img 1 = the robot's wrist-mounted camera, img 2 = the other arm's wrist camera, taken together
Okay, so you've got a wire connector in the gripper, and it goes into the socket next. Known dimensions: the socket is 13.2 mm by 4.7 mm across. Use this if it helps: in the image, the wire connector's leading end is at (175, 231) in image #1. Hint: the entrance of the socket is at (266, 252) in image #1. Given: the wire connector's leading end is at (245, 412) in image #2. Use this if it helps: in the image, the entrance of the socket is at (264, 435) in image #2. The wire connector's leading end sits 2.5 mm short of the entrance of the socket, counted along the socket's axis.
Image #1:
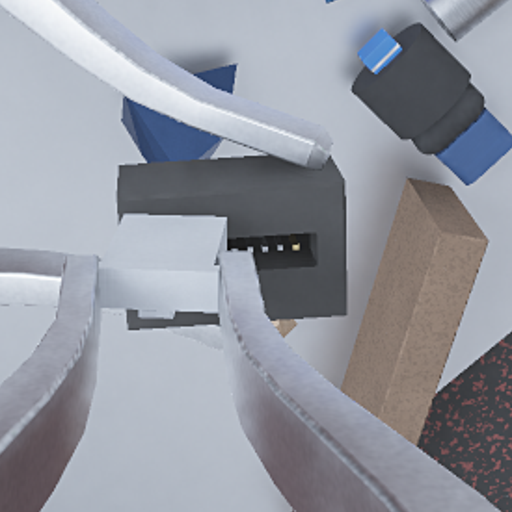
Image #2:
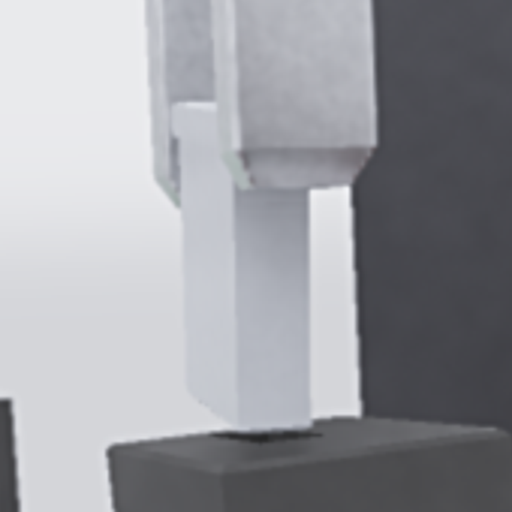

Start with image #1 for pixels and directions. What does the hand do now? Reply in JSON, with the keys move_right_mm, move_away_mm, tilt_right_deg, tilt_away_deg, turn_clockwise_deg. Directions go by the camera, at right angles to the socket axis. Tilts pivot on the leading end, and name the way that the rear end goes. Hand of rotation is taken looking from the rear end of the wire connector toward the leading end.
{"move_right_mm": 10.9, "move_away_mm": 6.1, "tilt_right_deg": 9, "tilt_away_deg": -1, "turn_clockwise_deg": -3}
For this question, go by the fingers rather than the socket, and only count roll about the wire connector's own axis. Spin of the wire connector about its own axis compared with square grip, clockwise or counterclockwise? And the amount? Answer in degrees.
0 degrees
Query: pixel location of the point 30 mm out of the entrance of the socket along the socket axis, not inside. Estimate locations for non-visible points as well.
(294, 347)
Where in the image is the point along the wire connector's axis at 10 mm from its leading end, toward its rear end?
(165, 261)
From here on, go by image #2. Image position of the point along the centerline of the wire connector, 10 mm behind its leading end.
(242, 250)
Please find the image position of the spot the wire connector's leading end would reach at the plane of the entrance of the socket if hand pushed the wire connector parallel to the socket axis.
(250, 451)
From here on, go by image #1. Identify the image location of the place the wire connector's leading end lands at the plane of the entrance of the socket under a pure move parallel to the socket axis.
(175, 225)
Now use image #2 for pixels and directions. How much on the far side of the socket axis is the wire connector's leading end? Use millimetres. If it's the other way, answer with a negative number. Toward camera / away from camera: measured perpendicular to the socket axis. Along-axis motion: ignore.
-12.4
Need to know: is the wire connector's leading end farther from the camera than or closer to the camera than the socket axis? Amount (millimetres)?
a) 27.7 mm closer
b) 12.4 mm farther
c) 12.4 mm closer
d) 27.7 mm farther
c
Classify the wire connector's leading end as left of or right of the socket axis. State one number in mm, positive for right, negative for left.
-1.0
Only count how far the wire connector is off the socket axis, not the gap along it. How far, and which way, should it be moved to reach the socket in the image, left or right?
1.0 mm right
